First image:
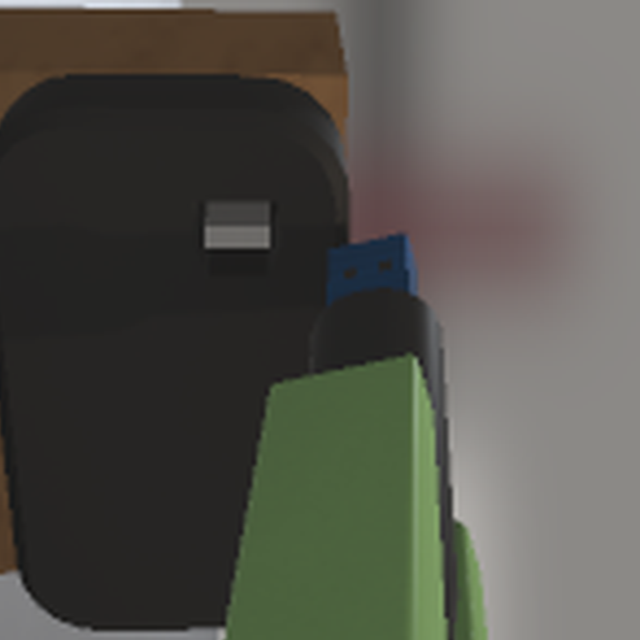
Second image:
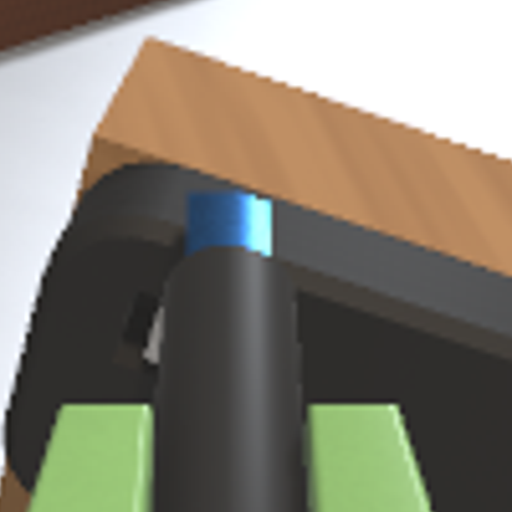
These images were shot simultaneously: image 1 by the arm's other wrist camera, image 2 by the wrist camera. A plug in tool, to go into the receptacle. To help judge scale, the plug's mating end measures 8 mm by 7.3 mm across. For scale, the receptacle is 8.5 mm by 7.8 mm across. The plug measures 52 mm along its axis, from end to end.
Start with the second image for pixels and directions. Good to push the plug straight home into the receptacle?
No. Tilt the plug's tail end 9° left and 3° towards the camera, pivoting on its tip. Roll it 16° clockwise, as seen from its tail end. Shift the plug 3 mm left and 14 mm away from the camera. Then slide it straight in.
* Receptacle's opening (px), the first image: (237, 240)
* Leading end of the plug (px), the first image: (377, 269)
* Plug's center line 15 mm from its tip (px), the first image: (377, 354)
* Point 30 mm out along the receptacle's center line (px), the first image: (229, 374)
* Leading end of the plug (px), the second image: (228, 228)
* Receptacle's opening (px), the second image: (161, 339)
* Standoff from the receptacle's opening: 1 mm
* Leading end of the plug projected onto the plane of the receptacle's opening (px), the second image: (230, 223)
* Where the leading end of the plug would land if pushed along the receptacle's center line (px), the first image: (376, 266)

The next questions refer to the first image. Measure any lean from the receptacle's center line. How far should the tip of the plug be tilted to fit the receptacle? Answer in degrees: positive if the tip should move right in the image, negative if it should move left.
-4°
